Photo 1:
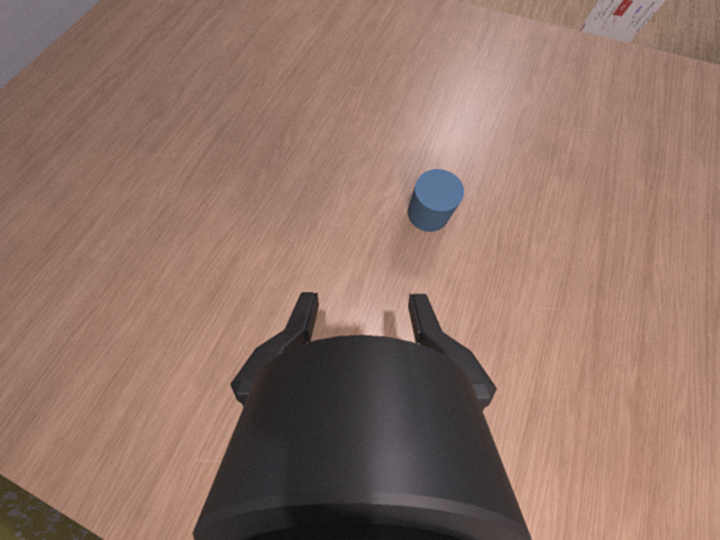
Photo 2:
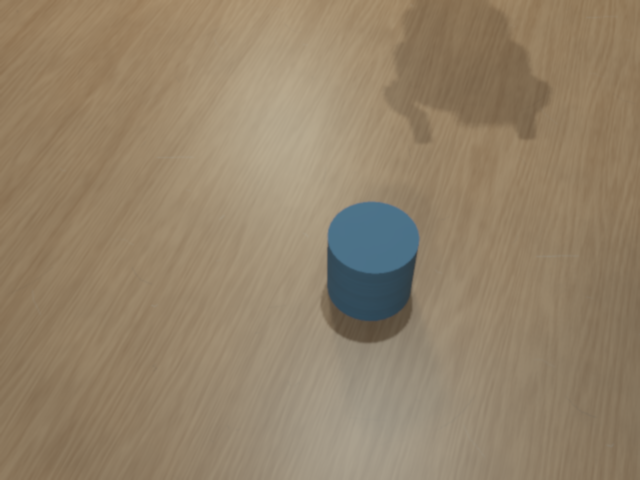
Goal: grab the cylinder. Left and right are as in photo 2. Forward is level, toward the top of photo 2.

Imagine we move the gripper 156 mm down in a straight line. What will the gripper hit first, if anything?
The table
